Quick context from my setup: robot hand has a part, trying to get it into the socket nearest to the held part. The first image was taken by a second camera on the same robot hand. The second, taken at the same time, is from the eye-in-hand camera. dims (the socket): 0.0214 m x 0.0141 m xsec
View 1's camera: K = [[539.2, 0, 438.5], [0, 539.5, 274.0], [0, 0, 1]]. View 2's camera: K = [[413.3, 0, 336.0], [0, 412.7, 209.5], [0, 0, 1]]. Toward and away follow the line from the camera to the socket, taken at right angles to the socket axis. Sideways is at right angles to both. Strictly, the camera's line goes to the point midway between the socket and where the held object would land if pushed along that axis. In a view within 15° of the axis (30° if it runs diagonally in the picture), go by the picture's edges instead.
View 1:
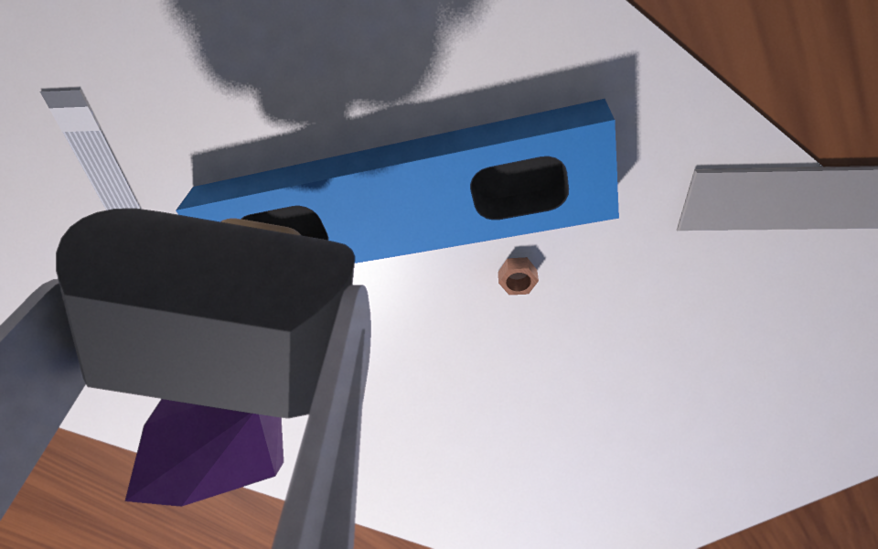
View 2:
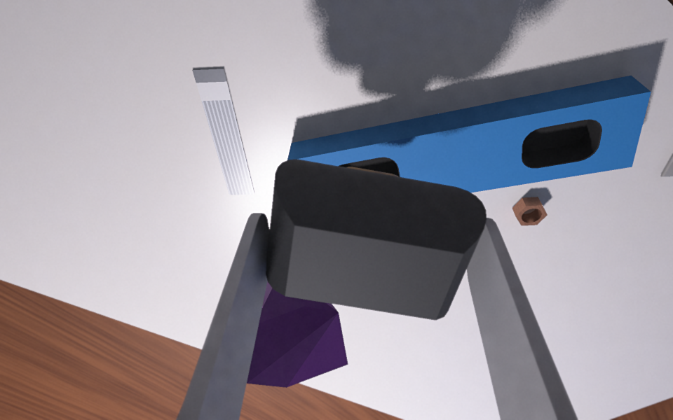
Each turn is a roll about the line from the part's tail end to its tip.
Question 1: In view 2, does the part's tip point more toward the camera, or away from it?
Away
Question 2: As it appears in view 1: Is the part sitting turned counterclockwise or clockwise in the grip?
Clockwise
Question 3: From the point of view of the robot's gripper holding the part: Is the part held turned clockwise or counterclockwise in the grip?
Clockwise
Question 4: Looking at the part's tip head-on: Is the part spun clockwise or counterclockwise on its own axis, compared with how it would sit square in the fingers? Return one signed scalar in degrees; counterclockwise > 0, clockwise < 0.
+9.6
